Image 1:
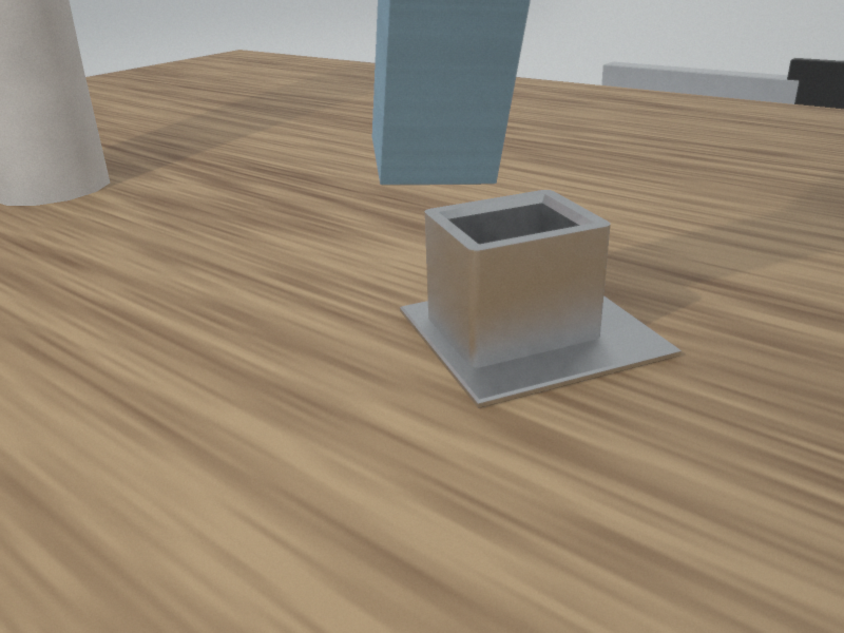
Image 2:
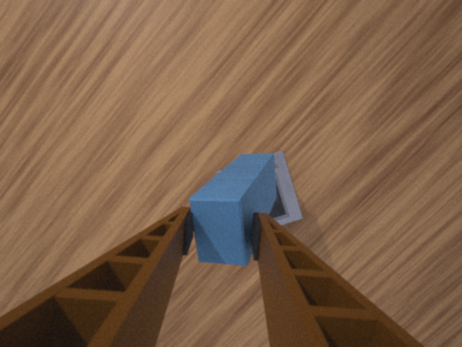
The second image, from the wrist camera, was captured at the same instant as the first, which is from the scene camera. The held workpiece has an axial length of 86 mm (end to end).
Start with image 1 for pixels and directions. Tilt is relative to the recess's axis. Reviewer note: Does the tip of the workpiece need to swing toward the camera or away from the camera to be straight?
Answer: The tip needs to swing 16° toward the camera.
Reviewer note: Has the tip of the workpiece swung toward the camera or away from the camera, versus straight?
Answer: The tip has swung 16° away from the camera.
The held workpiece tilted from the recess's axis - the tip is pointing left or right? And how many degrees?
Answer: 8 degrees left
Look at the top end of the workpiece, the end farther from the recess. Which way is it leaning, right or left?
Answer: Right
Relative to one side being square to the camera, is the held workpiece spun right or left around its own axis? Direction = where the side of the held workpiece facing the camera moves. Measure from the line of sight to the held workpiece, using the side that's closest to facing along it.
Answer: right
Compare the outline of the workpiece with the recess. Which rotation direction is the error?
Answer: Clockwise
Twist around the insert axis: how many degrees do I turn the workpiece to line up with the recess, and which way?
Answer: 13°, counterclockwise
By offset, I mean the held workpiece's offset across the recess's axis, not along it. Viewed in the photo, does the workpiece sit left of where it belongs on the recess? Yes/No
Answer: Yes
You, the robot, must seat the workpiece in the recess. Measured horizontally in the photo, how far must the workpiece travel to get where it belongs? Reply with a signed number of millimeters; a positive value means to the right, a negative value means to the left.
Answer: +23.2 mm
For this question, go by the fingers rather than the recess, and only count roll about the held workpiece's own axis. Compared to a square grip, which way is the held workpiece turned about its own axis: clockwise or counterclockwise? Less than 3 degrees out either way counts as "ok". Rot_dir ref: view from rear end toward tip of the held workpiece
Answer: counterclockwise
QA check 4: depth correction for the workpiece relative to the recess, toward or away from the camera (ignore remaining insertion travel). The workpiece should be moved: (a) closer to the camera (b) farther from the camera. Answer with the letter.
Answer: b
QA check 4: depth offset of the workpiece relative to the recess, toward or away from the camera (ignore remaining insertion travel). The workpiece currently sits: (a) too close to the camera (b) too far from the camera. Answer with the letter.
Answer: a
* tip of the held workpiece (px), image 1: (432, 162)
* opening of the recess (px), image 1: (514, 217)
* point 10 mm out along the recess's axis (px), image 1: (515, 184)
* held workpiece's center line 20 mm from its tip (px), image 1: (439, 94)
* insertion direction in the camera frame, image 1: [0.04, 0.88, 0.48]
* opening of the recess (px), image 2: (265, 200)
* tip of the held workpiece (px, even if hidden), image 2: (259, 175)
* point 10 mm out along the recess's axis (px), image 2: (267, 204)
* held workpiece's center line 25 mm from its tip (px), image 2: (250, 186)
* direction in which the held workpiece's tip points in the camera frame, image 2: [0.29, -0.28, 0.91]
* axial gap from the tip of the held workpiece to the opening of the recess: 19.8 mm
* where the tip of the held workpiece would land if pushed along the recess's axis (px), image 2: (256, 169)
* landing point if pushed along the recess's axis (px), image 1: (434, 230)
